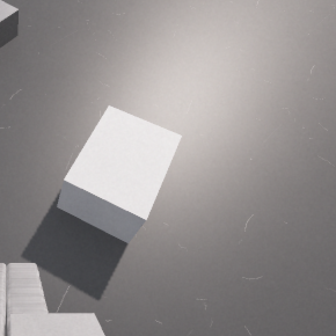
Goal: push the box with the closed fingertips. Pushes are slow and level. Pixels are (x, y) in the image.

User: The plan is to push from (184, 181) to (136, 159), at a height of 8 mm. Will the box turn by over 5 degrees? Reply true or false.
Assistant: true
